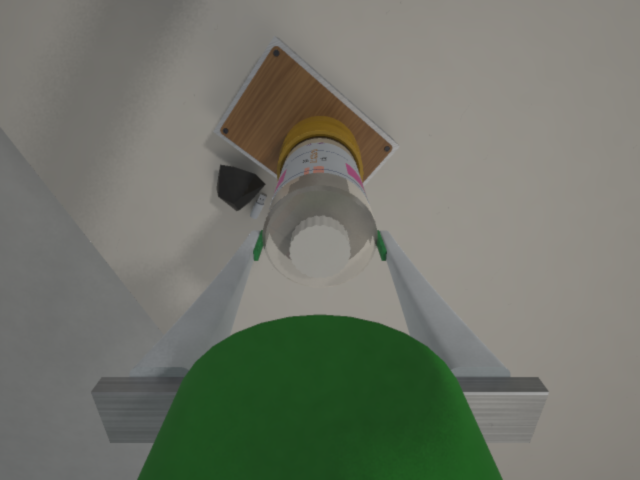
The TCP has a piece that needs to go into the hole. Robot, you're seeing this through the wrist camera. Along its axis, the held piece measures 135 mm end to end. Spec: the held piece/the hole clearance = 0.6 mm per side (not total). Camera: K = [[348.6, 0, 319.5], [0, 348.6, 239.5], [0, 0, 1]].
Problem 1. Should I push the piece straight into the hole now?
Yes. It's lined up and straight, so slide it straight in.
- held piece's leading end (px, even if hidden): (320, 175)
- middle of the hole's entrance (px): (320, 175)
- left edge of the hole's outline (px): (282, 175)
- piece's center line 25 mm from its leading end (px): (320, 185)
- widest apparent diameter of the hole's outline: 76 px
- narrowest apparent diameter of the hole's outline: 73 px
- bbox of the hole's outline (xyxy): [282, 136, 357, 210]
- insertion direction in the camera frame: [0.00, -0.47, 0.89]
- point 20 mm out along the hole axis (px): (320, 182)
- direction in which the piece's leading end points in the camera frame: [0.00, -0.47, 0.89]

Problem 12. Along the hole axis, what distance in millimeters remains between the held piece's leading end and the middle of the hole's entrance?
Unclear from this far: probably 0 to 21 mm. A closer look would settle it.
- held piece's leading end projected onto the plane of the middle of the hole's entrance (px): (320, 175)
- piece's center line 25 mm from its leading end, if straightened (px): (320, 185)
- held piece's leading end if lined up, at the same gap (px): (320, 175)
